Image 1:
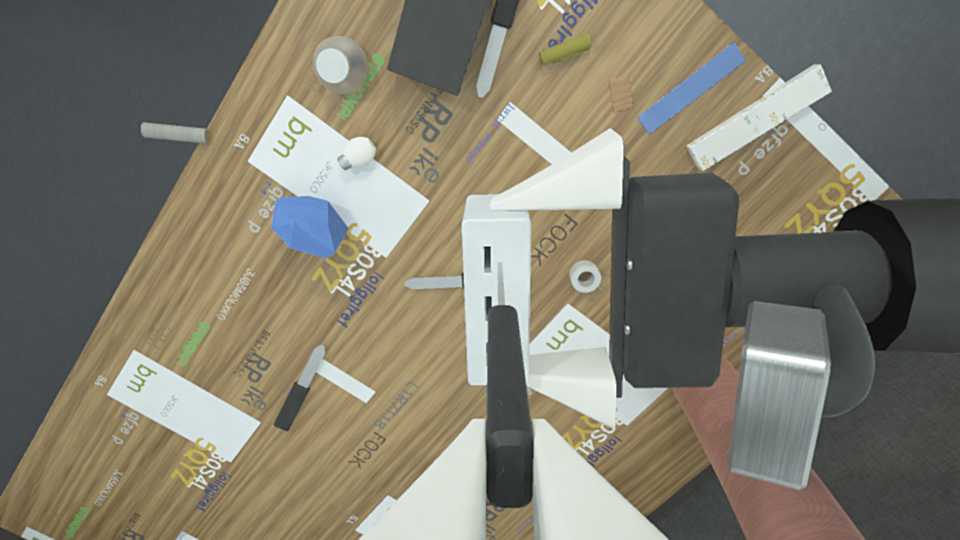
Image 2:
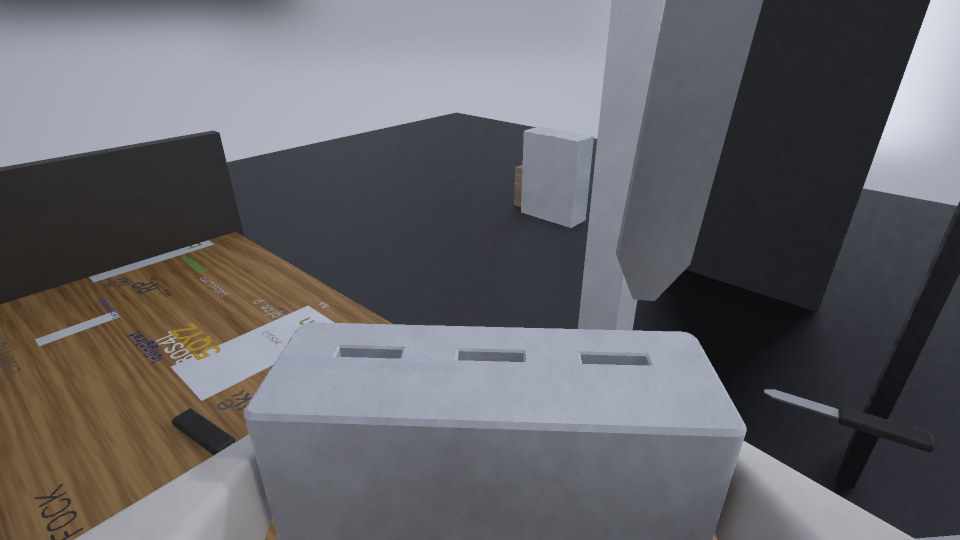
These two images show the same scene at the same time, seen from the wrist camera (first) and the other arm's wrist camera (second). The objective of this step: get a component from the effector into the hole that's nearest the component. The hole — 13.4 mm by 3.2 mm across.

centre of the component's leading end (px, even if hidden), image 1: [499, 270]
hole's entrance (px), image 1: [487, 260]
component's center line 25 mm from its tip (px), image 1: [500, 291]
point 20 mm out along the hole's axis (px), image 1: [487, 277]
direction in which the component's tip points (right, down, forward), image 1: [0.02, -0.32, 0.95]
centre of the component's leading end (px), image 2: [643, 298]
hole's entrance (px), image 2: [614, 358]
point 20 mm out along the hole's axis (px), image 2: [627, 270]
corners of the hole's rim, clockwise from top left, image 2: [580, 352], [646, 354], [650, 364], [582, 362]
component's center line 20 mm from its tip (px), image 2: [668, 191]
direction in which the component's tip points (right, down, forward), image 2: [-0.06, 0.88, 0.47]
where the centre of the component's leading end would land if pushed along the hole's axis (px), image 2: [630, 375]
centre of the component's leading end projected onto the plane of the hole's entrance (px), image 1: [499, 255]
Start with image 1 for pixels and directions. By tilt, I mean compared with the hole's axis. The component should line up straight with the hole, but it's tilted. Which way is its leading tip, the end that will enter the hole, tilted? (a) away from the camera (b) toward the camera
a
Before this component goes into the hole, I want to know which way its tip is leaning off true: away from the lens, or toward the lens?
Away from the lens
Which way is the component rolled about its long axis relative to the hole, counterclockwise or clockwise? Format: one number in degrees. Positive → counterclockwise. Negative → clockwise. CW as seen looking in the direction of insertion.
0
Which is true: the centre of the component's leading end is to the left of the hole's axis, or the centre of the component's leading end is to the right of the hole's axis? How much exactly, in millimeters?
5.3 mm right
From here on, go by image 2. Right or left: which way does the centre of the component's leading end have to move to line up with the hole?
left
